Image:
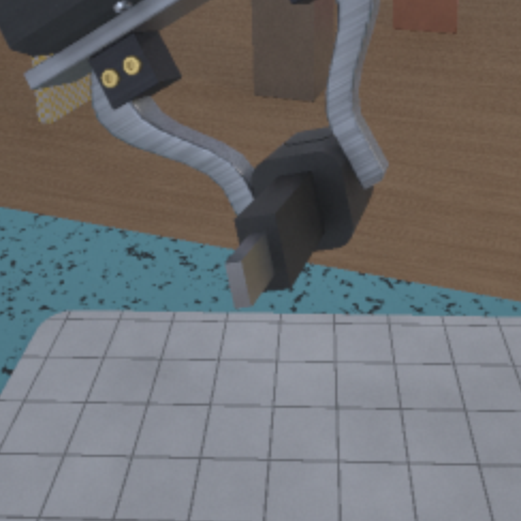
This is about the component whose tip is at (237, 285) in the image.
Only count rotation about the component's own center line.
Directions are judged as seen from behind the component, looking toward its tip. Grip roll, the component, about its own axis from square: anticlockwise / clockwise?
Anticlockwise

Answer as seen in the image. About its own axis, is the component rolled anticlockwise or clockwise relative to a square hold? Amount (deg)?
17 degrees clockwise
